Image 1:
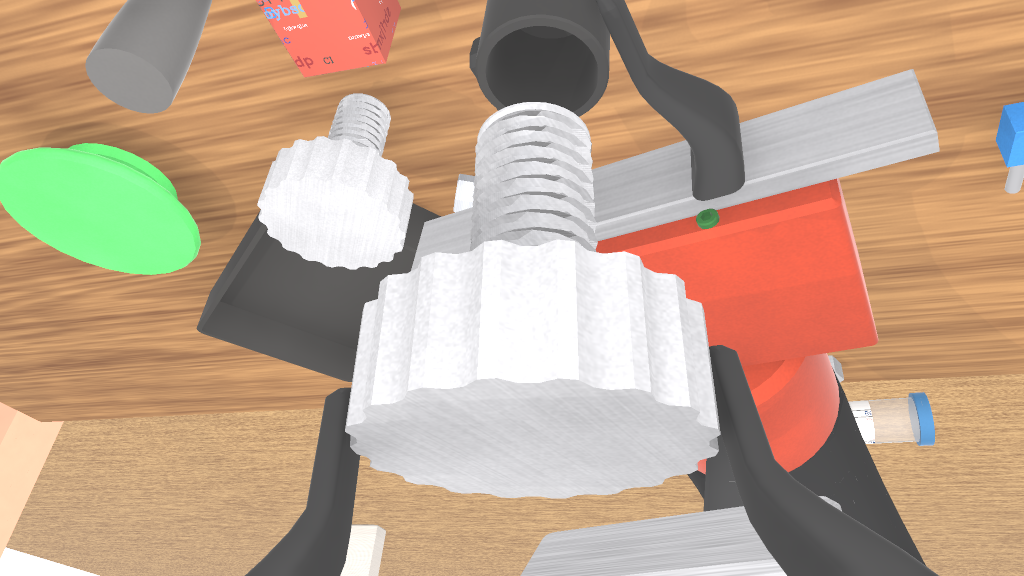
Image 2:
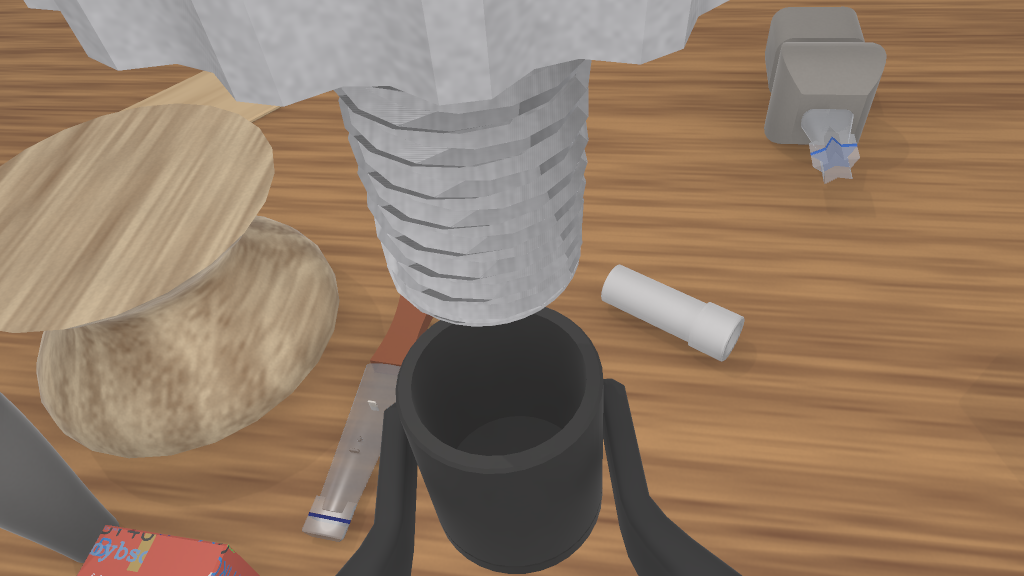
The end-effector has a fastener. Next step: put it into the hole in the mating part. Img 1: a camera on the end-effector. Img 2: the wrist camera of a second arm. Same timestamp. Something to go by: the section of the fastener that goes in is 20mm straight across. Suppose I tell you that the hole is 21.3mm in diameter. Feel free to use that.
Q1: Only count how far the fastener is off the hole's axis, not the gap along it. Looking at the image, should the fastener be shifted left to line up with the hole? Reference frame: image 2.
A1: Yes
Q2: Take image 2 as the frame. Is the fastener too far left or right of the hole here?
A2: right
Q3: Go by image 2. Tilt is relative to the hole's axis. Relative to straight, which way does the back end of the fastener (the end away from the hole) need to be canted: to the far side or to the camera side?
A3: Far side
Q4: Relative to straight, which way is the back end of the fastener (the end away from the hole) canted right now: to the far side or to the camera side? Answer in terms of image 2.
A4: Camera side
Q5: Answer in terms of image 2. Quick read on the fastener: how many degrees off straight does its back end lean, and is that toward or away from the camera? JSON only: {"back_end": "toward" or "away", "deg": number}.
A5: {"back_end": "toward", "deg": 5}
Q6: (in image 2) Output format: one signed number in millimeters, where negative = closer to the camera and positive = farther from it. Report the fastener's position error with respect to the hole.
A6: 1.5
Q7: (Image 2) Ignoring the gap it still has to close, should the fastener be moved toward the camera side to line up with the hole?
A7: Yes
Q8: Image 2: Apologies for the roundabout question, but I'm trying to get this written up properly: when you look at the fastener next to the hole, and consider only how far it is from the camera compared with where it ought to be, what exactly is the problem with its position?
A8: It's too far from the camera
